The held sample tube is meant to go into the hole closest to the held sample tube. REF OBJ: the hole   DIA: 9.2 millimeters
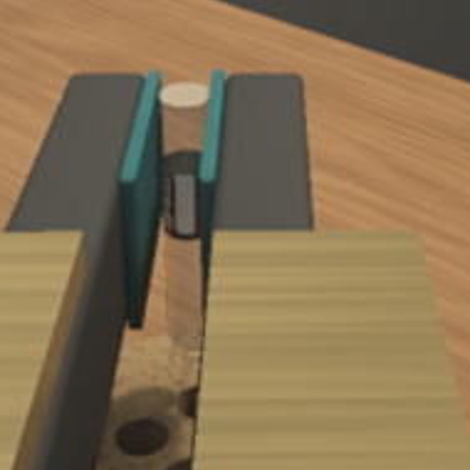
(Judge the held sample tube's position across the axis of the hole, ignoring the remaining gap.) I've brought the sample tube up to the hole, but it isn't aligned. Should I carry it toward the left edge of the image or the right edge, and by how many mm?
The right edge, 1.7 mm
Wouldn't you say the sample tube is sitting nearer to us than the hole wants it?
No
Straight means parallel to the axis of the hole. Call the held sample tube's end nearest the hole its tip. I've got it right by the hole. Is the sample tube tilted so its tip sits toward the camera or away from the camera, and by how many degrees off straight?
Tip away from the camera, 4°
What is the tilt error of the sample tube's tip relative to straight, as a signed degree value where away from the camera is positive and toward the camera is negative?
+4°
